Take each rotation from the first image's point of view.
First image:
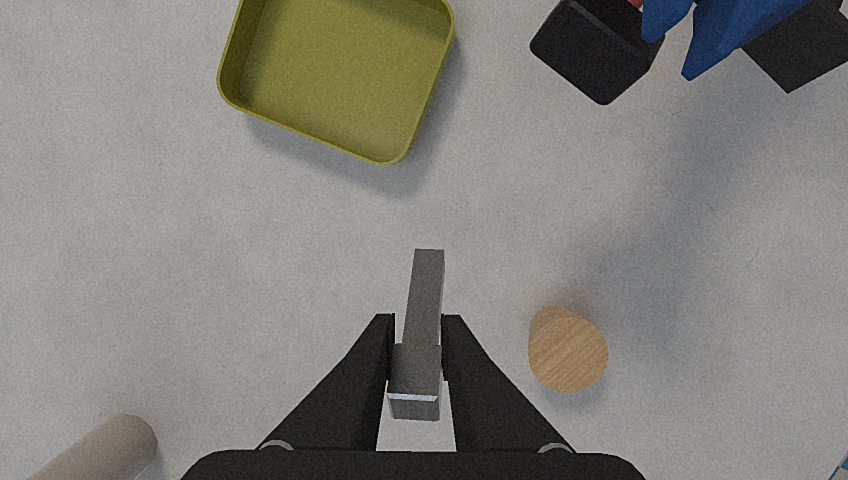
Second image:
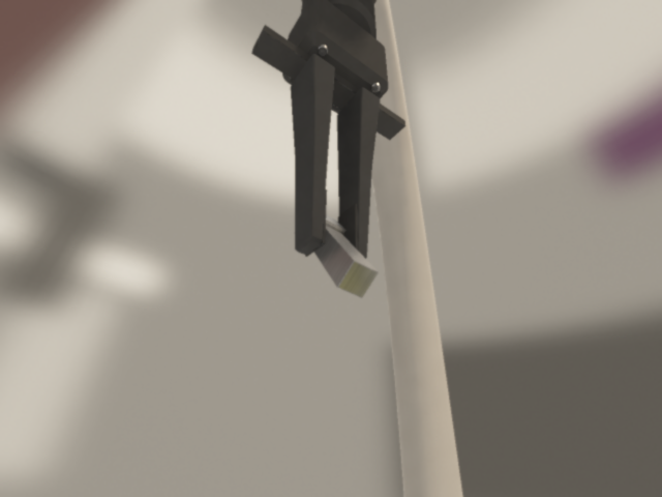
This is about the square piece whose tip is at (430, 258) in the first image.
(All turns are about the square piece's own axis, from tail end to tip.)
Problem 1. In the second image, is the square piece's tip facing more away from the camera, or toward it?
Toward
